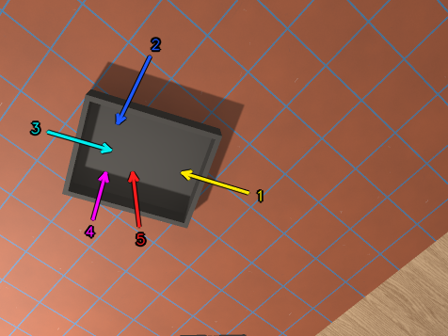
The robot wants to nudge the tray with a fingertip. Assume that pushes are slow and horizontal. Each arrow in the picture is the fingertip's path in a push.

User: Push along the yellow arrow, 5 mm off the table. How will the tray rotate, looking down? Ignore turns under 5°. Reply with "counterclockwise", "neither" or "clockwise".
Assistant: neither
